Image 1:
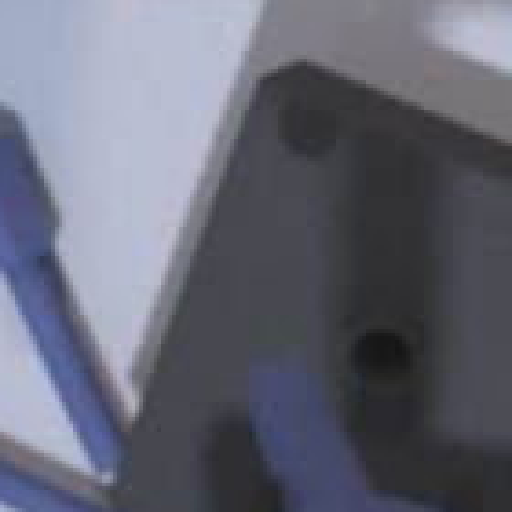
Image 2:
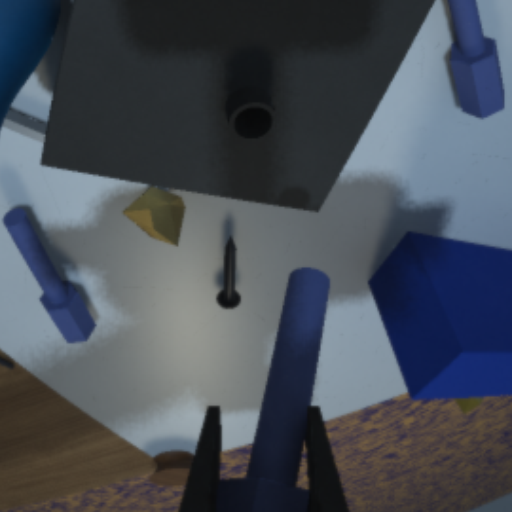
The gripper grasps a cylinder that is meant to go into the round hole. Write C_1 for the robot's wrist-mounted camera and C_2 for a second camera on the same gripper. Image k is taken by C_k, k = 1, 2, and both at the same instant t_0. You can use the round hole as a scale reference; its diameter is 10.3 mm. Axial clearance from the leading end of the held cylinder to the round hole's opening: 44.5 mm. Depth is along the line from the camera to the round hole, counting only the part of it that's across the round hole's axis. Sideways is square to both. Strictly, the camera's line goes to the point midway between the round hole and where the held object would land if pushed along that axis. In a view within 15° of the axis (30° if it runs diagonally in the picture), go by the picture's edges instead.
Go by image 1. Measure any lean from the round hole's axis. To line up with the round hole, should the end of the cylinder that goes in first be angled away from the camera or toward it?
toward
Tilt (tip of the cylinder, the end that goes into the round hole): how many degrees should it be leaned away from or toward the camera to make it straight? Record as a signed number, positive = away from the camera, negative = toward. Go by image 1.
-12°
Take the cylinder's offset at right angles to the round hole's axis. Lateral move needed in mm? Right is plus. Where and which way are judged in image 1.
9.8 mm
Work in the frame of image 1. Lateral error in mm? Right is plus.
-9.8 mm
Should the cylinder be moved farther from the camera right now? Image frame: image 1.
Yes
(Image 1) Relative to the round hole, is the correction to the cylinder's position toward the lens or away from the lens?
Away from the lens
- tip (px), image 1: [284, 394]
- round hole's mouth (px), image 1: [382, 358]
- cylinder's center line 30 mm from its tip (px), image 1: [321, 490]
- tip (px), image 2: [309, 280]
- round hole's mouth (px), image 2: [253, 123]
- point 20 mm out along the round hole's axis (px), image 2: [266, 172]
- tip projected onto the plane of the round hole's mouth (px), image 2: [272, 154]
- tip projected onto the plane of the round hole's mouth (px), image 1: [350, 291]
